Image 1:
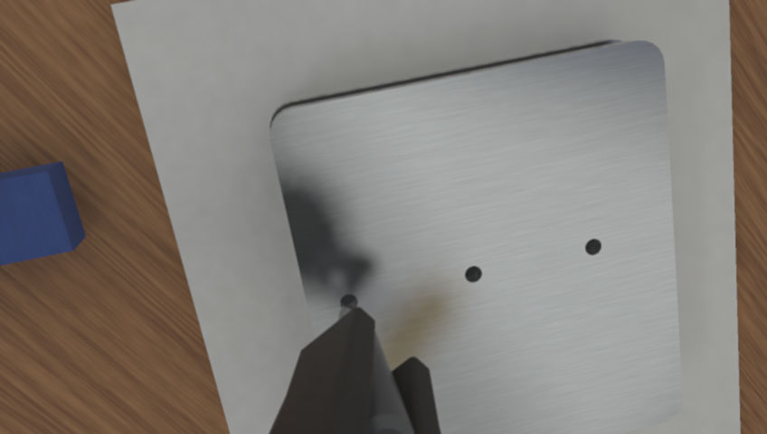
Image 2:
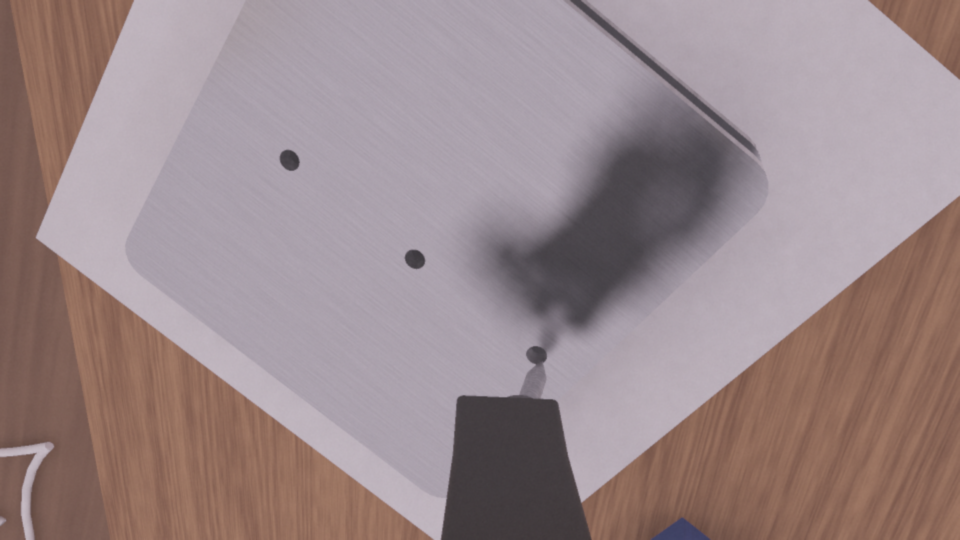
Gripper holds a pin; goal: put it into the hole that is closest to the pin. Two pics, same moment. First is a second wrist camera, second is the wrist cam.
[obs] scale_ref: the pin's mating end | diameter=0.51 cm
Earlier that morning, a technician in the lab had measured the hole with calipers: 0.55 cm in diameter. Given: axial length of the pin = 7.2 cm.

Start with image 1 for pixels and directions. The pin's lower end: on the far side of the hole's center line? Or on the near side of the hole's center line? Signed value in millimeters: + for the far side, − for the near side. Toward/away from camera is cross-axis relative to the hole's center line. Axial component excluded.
0
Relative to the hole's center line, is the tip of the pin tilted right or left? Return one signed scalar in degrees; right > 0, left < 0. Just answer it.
-1
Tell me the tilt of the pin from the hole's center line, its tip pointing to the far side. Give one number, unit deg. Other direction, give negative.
-1
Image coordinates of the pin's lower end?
(343,306)
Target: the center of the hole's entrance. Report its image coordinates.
(348,302)
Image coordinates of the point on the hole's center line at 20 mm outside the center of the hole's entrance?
(356,330)
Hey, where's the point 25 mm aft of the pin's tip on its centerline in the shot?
(354,343)
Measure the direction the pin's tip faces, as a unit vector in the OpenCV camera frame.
[-0.17, -0.28, 0.95]
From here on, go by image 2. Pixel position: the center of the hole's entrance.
(536,355)
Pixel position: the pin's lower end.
(541,362)
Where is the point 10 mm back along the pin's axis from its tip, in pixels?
(534,383)
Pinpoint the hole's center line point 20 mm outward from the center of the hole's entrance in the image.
(521,399)
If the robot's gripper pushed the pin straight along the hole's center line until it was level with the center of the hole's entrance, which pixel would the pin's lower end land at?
(542,359)
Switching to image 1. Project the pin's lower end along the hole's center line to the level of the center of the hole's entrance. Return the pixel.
(343,304)
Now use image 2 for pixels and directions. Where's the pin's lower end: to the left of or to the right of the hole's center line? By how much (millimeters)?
Right, 2 mm
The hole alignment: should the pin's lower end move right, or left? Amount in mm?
Left, 2 mm
